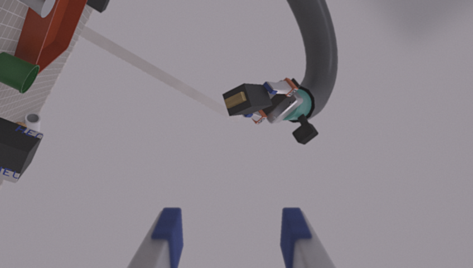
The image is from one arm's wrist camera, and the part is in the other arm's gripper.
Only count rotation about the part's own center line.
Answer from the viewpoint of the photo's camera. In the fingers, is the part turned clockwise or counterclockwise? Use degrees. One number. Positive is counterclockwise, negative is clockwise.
-21

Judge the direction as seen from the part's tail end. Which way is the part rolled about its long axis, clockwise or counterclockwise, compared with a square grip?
counterclockwise

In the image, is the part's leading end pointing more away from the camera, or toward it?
toward

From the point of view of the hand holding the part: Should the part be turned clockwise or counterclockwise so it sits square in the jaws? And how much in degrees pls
clockwise, 21°
